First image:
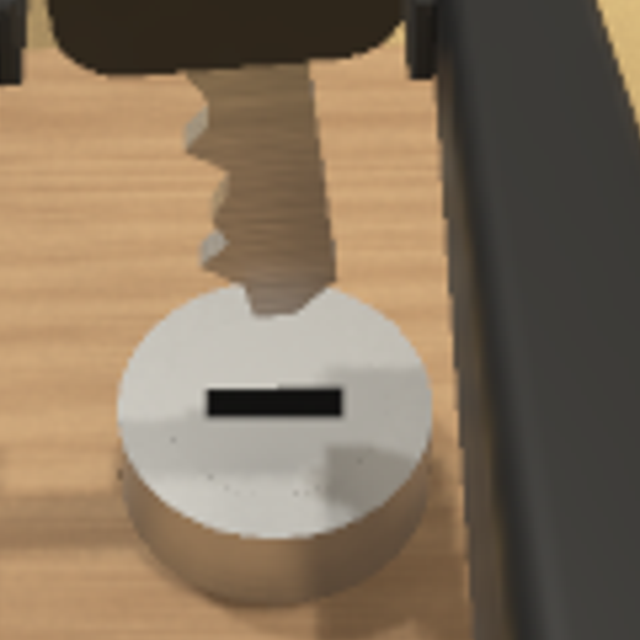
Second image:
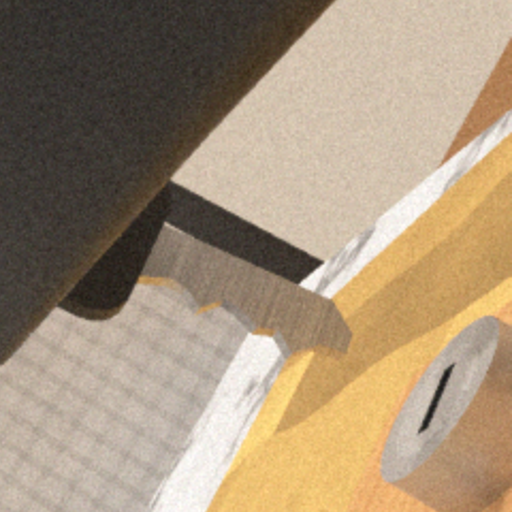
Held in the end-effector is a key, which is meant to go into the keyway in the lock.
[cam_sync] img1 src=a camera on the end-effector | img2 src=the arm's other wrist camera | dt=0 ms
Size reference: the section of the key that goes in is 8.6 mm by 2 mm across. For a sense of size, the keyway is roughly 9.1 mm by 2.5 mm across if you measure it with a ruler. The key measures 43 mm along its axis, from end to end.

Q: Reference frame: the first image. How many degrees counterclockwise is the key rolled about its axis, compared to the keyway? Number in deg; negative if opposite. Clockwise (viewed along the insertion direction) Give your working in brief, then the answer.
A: Across its tip, its midline runs from [254, 305] to [294, 302]
Matched to the keyway, that would run from [254, 305] to [294, 302]
So it's rolled about 0°
Final answer: 0
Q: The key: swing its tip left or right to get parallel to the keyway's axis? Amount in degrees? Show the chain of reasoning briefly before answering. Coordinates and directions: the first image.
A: Tip at [274, 303]
20 mm back along its center line: [240, 83]
If it were straight, that would be at [272, 83]
The difference has a component of 32.2 px left
At about 16.8 px/mm, that's 32.2 / 16.8 = 1.9 mm
Its back end leans asin(1.9 / 20) = 5° that way, so its tip points right
Final answer: left, 5°
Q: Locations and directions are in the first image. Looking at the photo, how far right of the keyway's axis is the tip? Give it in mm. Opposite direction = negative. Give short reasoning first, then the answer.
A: Tip at [274, 303], keyway at [275, 403]
Gap along the axis ≈ 10.1 mm
Pushed straight in, it lands at [275, 405]
Its miss has a component of 0.1 px right
Scale that way ≈ 15.2 px/mm
Offset = 0.1 / 15.2 = 0.0 mm
Final answer: 0.0
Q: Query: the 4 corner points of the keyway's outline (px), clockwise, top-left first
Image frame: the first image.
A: [206, 389], [343, 387], [344, 418], [206, 420]
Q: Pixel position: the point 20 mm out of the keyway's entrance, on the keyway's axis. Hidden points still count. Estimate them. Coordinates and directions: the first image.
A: [273, 197]
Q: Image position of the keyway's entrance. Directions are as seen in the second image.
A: [436, 398]
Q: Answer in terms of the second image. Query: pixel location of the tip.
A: [345, 347]
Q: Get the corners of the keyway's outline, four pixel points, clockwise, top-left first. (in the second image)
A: [444, 370], [456, 361], [428, 428], [416, 436]
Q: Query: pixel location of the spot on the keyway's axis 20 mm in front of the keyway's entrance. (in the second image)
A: [260, 300]
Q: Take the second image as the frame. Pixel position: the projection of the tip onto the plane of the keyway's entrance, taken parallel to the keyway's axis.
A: [437, 398]
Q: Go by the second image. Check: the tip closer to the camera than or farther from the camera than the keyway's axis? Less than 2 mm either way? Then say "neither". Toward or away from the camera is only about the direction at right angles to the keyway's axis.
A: neither
